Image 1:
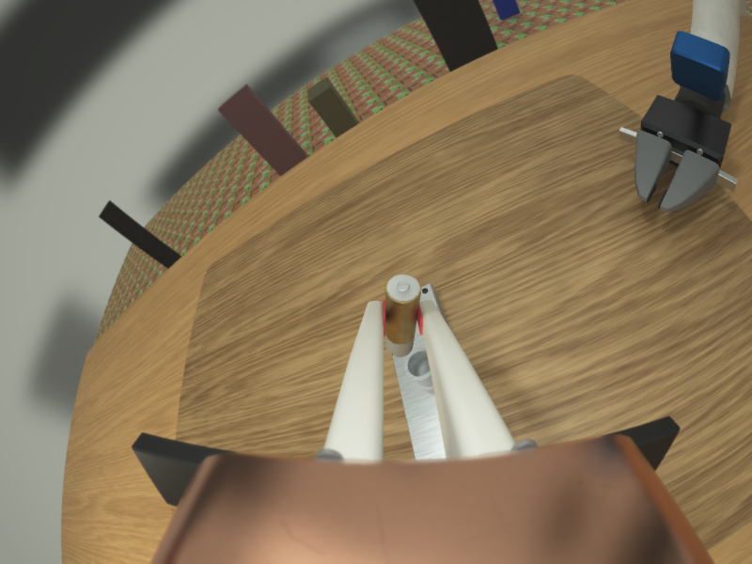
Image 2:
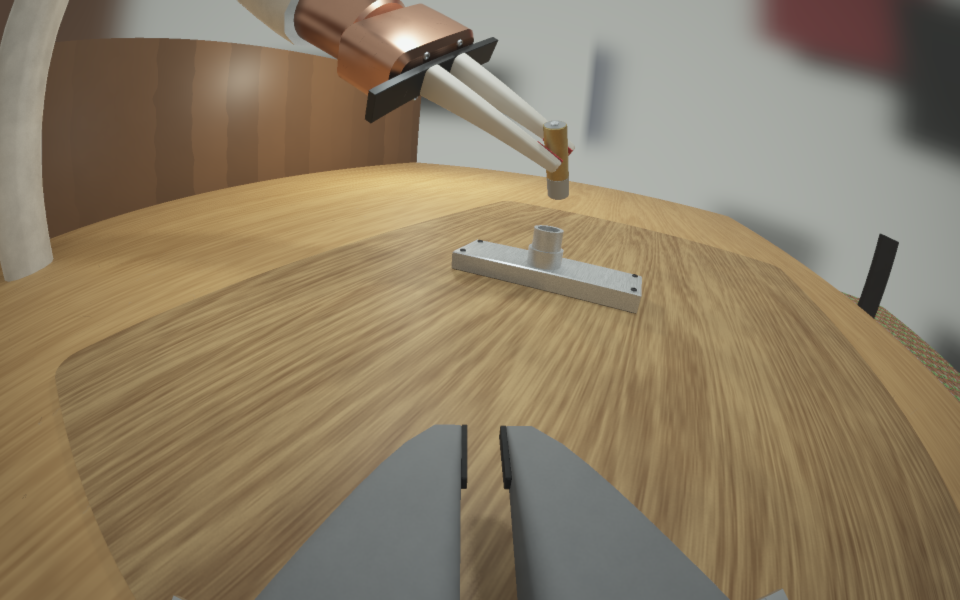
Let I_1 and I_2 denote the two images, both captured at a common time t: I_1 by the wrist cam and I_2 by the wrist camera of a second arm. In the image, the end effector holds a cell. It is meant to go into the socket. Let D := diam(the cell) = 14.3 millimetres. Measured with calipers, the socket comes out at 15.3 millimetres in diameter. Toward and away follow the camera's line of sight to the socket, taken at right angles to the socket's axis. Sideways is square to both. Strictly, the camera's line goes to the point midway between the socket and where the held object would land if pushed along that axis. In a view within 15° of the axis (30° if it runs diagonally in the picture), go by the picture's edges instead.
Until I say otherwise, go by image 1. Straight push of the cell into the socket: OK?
No. Tilt the cell's back end 22 degrees toward the bottom of the picture and 18 degrees further from the camera, pivoting on its tip. Shift the cell 1.0 mm toward the bottom of the picture and 2.8 mm nearer to the camera. Then push it straight in.
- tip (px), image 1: [399, 344]
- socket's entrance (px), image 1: [419, 363]
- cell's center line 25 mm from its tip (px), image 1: [401, 320]
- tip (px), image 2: [558, 194]
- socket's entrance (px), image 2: [549, 228]
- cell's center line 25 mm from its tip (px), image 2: [556, 161]
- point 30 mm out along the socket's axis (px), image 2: [555, 185]
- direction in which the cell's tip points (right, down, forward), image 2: [0.16, 0.65, 0.74]
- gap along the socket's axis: 24.1 mm
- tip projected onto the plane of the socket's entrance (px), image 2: [553, 229]
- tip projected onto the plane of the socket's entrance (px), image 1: [417, 359]

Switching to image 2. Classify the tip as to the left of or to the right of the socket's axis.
right
